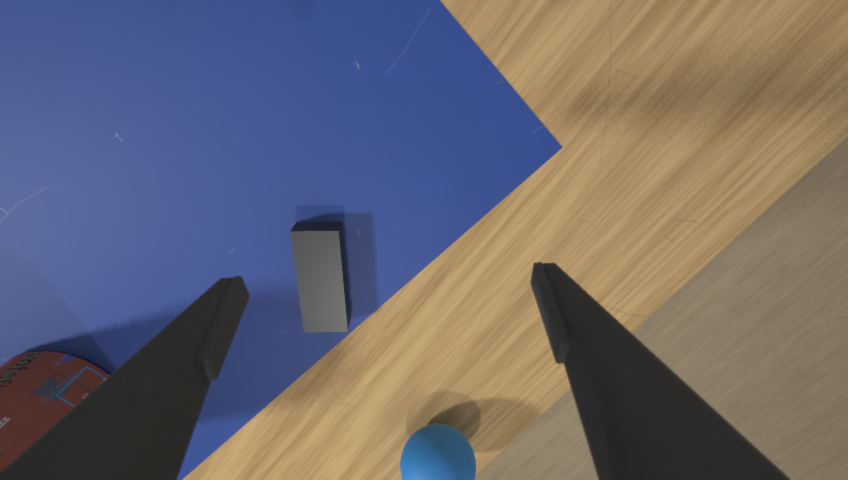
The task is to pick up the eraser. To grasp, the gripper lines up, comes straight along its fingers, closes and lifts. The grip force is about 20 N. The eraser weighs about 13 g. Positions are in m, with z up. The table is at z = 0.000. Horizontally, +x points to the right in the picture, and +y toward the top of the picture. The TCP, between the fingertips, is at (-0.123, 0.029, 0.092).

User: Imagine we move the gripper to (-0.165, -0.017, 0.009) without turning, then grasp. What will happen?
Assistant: It's held firmly, and lifts cleanly.
